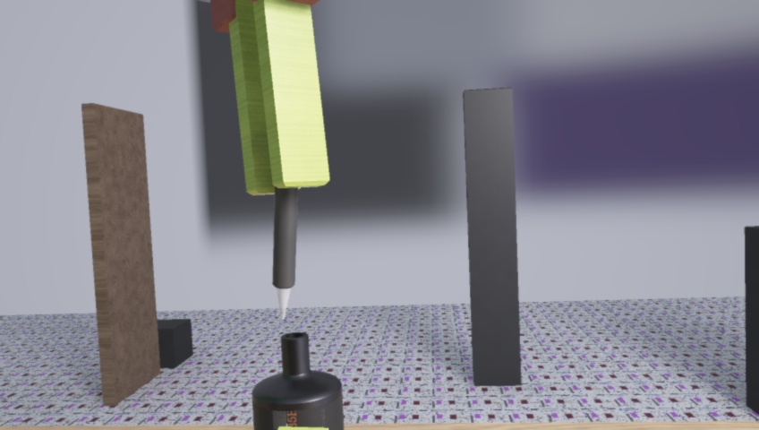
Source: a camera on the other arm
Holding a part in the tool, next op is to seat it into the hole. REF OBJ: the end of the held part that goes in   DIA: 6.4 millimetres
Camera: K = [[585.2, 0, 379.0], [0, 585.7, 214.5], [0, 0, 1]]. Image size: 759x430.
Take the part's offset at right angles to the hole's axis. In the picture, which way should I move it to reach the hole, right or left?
right

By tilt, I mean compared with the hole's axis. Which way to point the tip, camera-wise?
Toward the camera.

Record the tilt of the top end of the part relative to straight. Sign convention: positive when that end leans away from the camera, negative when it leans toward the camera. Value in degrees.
-8.4°

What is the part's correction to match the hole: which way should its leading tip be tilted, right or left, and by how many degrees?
Right, 4.6 degrees

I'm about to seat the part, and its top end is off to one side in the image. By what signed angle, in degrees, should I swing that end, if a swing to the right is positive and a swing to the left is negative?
-4.6°

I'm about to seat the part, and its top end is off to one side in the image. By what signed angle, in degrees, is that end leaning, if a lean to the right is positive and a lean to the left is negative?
4.6°
